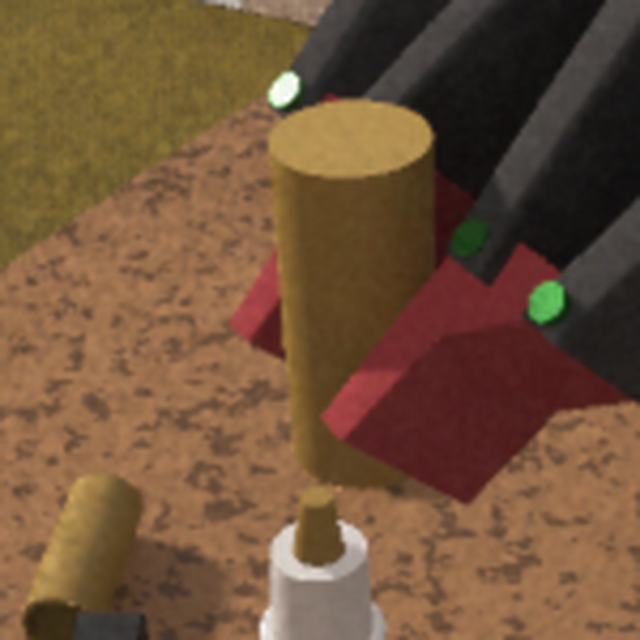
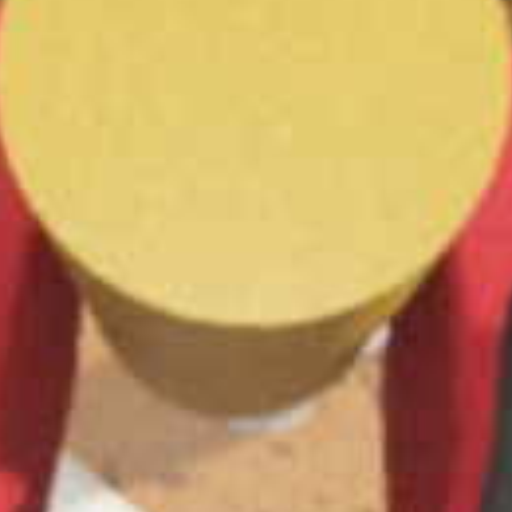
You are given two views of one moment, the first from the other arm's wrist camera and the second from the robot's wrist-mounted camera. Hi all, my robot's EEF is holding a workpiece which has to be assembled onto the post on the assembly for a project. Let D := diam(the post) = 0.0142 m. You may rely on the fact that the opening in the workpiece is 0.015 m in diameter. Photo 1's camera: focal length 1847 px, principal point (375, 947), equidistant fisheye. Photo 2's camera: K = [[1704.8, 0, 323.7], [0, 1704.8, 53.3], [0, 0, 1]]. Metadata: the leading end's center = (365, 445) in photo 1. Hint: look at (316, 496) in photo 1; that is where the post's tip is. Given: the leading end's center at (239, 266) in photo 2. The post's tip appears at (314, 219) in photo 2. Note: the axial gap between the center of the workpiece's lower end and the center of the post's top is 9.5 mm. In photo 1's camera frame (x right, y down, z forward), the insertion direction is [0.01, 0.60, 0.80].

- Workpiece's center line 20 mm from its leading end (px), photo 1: (358, 314)
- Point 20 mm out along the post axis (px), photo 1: (310, 370)
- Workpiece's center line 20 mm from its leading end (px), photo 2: (244, 200)
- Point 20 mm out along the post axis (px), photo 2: (336, 160)
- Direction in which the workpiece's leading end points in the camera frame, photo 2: [-0.06, 0.28, 0.96]
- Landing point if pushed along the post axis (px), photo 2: (236, 285)
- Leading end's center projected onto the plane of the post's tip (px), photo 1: (366, 504)
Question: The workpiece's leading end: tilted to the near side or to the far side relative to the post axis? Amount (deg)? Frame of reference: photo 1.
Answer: 1° to the far side
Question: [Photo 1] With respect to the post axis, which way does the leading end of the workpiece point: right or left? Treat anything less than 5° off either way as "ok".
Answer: ok
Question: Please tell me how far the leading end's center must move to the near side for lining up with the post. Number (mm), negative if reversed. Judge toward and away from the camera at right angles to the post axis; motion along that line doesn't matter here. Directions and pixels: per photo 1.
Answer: -2.0
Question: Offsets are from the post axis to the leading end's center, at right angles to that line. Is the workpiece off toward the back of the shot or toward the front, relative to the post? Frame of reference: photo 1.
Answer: Toward the front
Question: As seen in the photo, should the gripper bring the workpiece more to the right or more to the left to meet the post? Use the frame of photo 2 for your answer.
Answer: It should bring it more to the right.
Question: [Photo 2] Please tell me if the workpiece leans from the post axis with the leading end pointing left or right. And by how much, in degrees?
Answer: 0°
